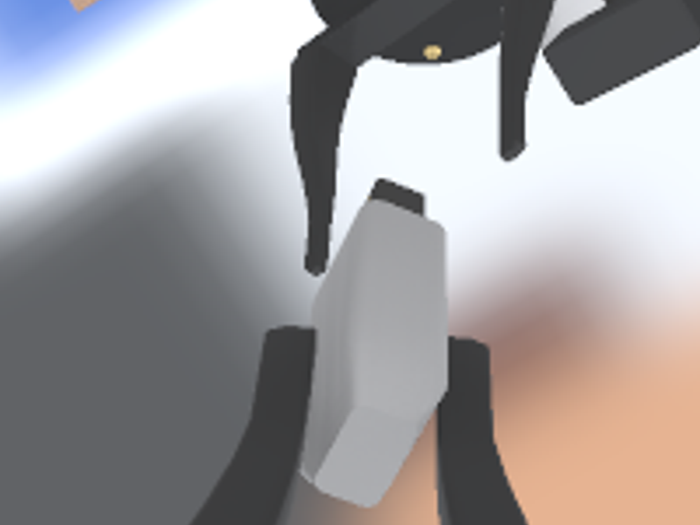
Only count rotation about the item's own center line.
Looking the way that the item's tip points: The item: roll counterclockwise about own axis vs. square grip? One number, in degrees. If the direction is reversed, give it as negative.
-20
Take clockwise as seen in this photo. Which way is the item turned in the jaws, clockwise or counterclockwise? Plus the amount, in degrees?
20° clockwise
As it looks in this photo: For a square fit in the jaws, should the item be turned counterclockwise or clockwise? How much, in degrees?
20° counterclockwise
